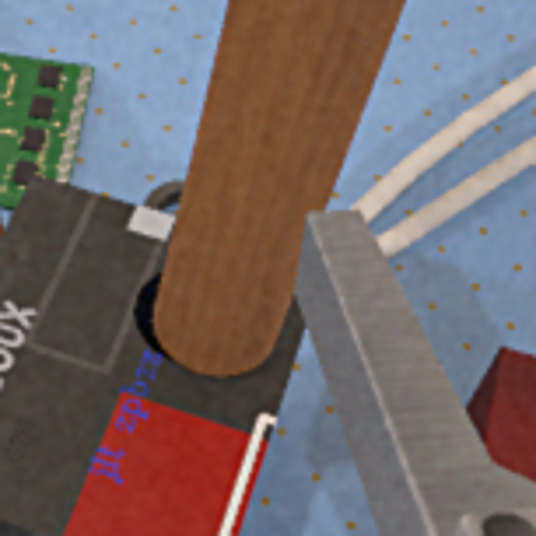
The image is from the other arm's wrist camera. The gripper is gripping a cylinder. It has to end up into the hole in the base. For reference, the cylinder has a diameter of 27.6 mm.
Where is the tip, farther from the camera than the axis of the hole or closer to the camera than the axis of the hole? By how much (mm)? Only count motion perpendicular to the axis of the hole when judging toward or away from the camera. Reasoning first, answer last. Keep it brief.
Tip at (213, 327), hole at (196, 315)
Gap along the axis ≈ 0.6 mm
Pushed straight in, it lands at (213, 329)
Its miss has a component of 9.5 px closer to the camera
Scale that way ≈ 3.53 px/mm
Offset = 9.5 / 3.53 = 2.7 mm
Final answer: closer, 2.7 mm

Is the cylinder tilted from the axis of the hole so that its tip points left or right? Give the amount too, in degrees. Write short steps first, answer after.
Tip at (213, 327)
50 mm back along its center line: (258, 183)
If it were straight, that would be at (253, 176)
The difference has a component of 6.2 px right
At about 5.24 px/mm, that's 6.2 / 5.24 = 1.2 mm
Its top leans asin(1.2 / 50) = 1° that way, so its tip points left
Final answer: left, 1°
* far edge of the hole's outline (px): (209, 267)
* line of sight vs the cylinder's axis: 36°
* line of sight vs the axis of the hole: 37°
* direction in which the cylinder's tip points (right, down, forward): [-0.03, 0.54, 0.84]
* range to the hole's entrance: 30.8 cm
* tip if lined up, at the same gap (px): (197, 313)
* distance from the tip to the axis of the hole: 5.0 mm
